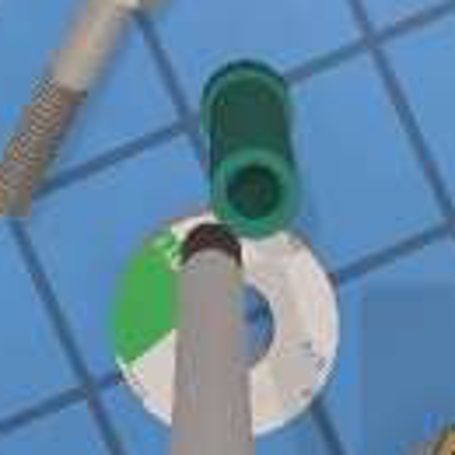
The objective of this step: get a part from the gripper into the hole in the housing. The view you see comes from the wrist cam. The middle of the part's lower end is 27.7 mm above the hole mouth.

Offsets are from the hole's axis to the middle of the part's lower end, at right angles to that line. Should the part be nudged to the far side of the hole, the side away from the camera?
Yes
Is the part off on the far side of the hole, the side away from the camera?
No
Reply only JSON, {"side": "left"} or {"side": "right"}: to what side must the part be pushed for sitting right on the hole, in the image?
{"side": "right"}
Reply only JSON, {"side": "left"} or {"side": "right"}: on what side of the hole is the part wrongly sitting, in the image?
{"side": "left"}
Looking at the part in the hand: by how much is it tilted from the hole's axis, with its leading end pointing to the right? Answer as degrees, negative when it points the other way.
0
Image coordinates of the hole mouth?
(254, 195)
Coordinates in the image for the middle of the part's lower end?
(211, 249)
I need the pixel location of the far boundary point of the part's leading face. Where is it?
(212, 274)
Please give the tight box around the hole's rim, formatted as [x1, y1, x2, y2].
[227, 167, 282, 222]
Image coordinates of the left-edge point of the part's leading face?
(186, 250)
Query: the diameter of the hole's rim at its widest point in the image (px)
55 px
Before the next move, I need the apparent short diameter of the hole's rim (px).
54 px
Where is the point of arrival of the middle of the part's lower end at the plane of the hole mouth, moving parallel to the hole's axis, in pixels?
(210, 180)
